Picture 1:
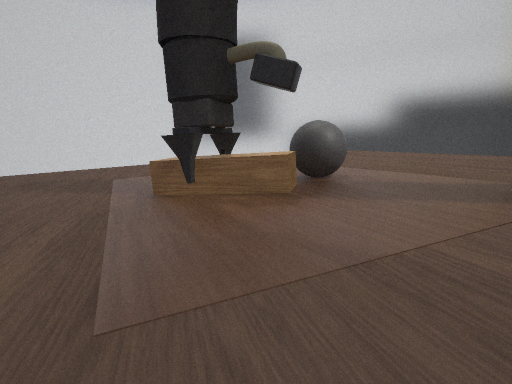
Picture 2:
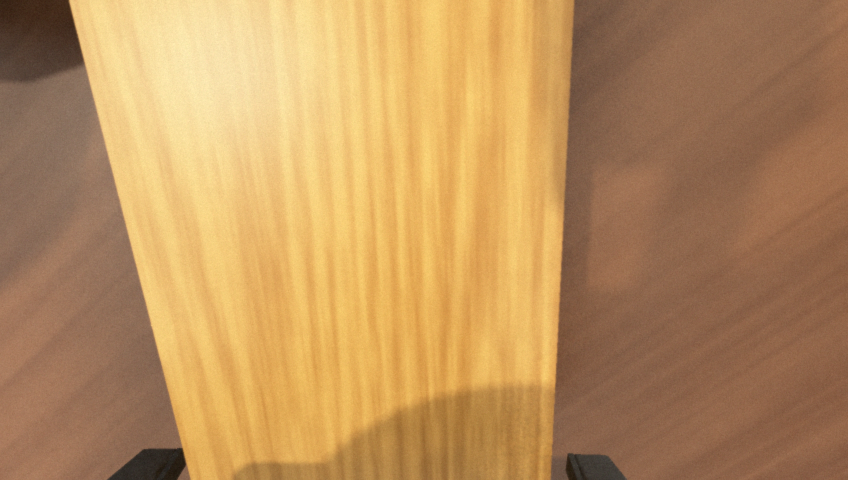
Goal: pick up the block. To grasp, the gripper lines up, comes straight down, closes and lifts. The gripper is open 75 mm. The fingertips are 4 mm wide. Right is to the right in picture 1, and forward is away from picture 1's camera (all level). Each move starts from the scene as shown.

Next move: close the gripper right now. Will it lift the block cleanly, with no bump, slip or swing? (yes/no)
yes

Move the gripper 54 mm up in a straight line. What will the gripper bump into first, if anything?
Nothing

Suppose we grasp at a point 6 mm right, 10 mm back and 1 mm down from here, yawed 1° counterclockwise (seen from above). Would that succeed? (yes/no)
yes

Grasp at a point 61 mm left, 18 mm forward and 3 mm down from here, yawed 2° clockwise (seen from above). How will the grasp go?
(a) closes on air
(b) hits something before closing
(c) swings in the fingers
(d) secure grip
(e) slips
a

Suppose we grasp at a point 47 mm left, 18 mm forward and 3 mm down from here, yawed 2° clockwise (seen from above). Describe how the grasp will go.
It's held firmly, and lifts cleanly.

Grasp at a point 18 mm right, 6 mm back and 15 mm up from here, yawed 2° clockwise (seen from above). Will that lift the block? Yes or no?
Yes

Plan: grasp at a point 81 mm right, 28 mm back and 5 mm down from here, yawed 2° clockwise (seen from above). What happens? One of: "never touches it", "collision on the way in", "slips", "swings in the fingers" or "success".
collision on the way in

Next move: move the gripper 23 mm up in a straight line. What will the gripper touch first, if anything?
Nothing

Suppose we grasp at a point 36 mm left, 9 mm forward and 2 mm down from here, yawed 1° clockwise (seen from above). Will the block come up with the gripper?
Yes.

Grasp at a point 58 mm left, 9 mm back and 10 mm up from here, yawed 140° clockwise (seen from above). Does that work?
No

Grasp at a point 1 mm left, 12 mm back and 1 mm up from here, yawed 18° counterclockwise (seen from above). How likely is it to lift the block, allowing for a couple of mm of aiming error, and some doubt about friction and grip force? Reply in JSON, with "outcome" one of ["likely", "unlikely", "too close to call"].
{"outcome": "too close to call"}
